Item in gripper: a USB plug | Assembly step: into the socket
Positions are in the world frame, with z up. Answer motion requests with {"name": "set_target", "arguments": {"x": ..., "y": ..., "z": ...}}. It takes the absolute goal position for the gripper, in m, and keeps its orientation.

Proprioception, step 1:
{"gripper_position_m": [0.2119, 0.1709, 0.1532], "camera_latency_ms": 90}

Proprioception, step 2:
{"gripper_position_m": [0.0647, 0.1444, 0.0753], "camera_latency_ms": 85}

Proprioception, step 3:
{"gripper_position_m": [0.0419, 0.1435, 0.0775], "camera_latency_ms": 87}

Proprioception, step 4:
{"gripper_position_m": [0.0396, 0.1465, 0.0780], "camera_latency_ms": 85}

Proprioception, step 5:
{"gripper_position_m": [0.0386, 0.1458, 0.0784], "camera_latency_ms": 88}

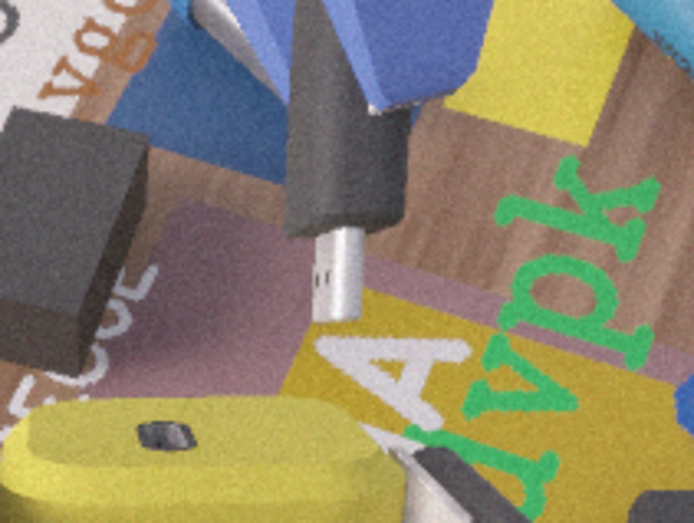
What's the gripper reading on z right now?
0.0784 m

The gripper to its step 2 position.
{"name": "set_target", "arguments": {"x": 0.0647, "y": 0.1444, "z": 0.0753}}

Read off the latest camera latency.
88 ms
